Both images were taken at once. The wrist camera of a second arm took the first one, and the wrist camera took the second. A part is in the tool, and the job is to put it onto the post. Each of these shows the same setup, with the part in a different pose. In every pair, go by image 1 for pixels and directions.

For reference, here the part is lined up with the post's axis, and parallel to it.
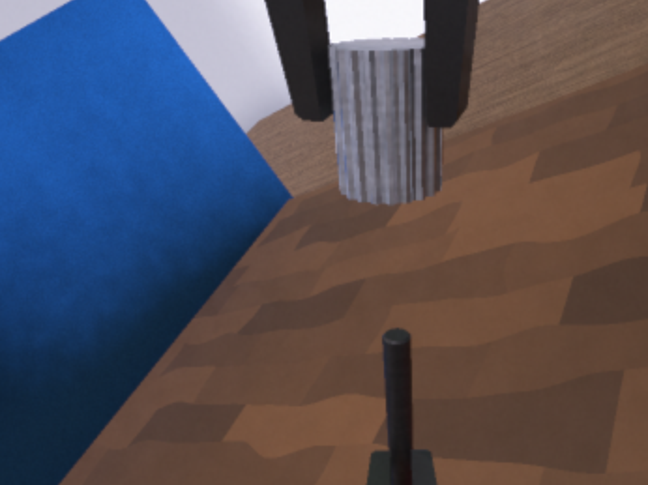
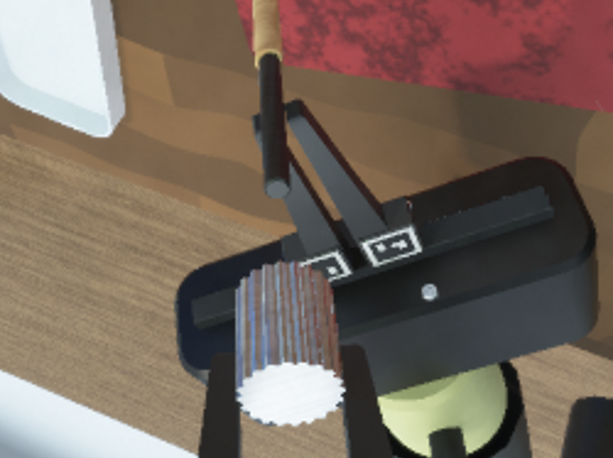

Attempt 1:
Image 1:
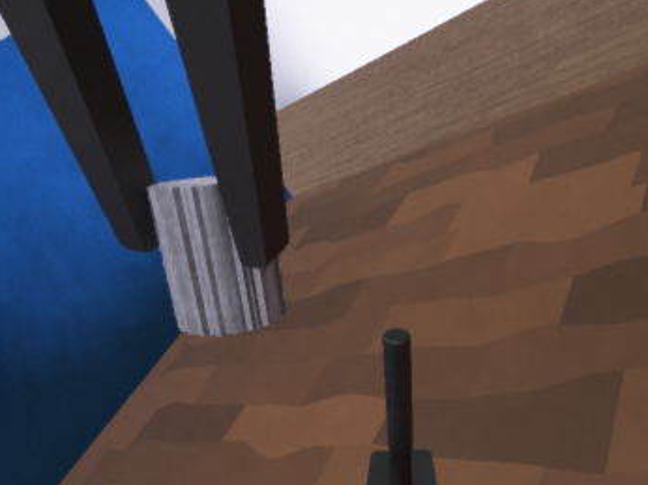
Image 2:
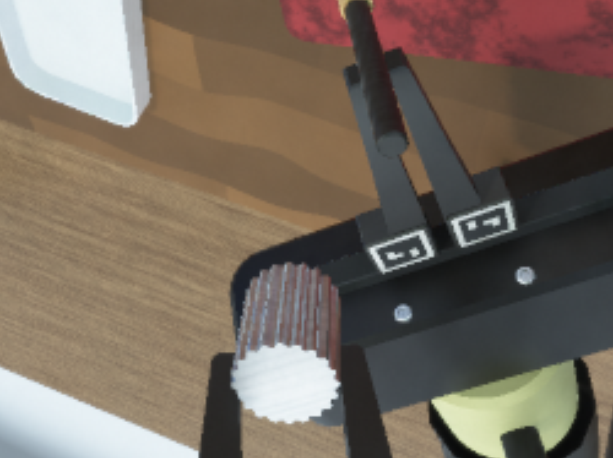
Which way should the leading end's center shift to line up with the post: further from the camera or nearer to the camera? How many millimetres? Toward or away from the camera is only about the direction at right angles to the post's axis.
10.3 mm further

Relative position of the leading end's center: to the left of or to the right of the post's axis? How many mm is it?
27.0 mm left

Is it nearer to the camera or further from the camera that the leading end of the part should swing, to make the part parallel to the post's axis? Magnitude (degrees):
12° further
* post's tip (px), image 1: (396, 334)
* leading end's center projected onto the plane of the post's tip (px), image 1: (249, 384)
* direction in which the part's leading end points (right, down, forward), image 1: [0.07, 0.92, 0.38]

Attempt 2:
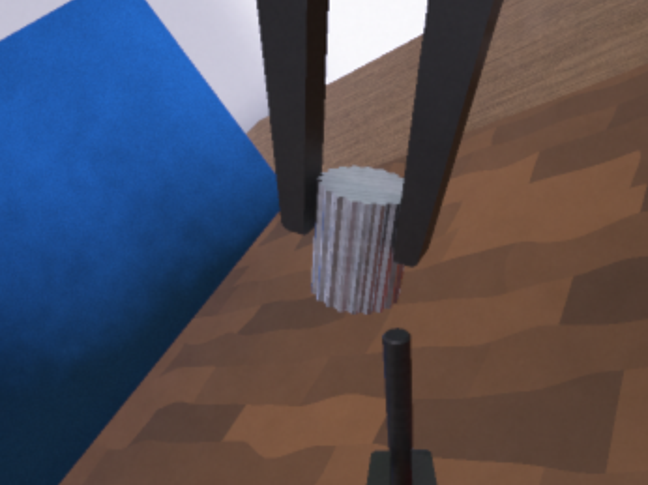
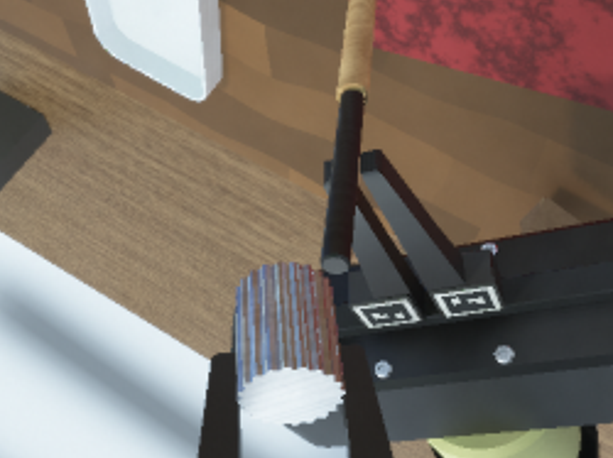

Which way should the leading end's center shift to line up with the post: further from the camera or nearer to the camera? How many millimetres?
4.1 mm nearer

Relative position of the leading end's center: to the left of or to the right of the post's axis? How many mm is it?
7.2 mm left

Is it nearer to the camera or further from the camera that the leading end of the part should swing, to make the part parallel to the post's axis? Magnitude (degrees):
4° nearer
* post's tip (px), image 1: (396, 334)
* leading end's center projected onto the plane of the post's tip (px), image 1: (358, 325)
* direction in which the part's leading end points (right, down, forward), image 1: [-0.15, 0.79, 0.59]

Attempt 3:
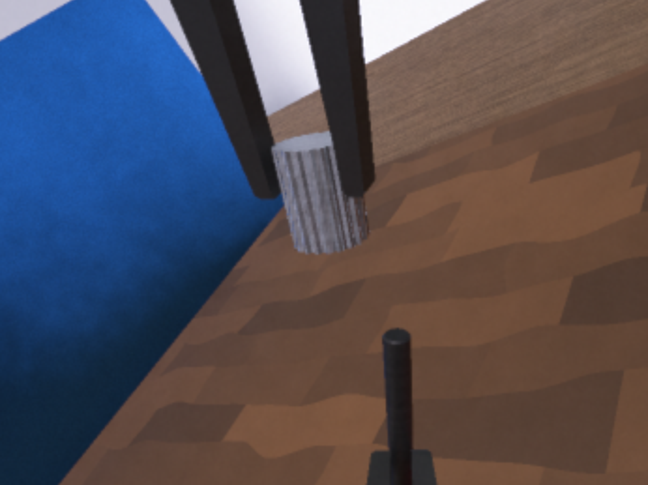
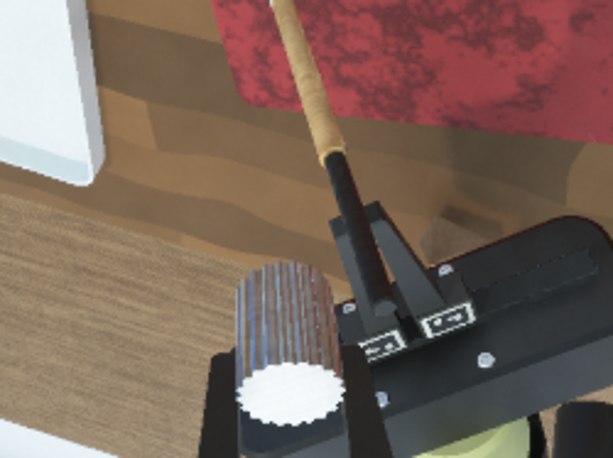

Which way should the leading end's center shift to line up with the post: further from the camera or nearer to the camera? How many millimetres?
25.8 mm nearer

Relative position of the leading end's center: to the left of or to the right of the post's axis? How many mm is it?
11.6 mm left

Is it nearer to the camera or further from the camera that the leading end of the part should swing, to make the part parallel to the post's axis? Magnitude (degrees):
3° further
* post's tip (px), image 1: (396, 334)
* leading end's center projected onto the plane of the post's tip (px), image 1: (336, 277)
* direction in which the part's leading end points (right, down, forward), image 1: [0.12, 0.84, 0.53]

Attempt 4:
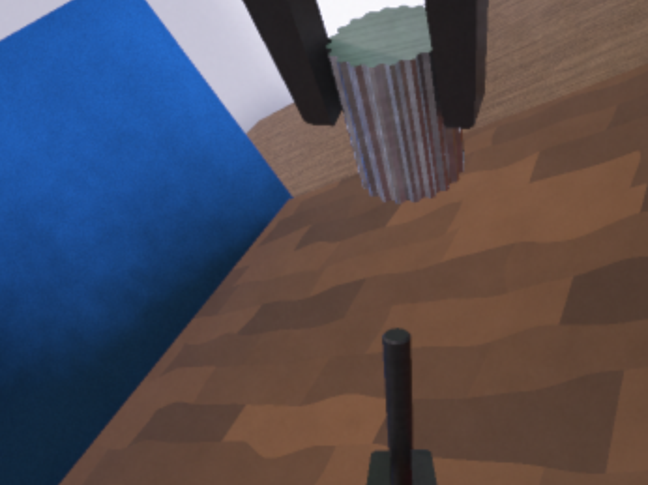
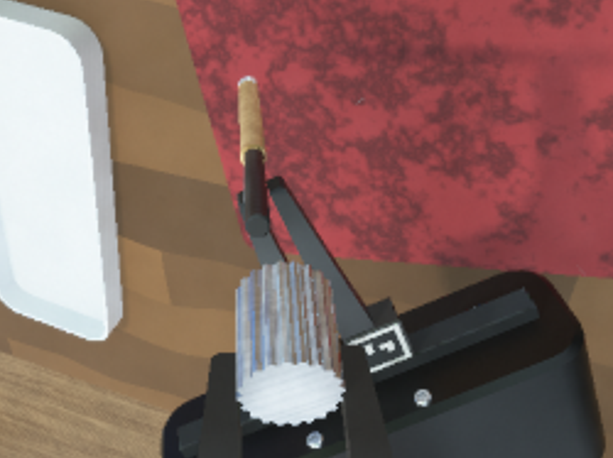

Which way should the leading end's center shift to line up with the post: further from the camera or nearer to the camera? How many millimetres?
1.2 mm further

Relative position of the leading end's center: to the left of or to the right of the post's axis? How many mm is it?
3.5 mm right

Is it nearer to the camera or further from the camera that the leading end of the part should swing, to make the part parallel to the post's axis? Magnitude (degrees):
19° nearer
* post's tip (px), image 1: (396, 334)
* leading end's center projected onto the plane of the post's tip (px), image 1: (415, 337)
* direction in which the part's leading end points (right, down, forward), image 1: [0.16, 0.60, 0.79]
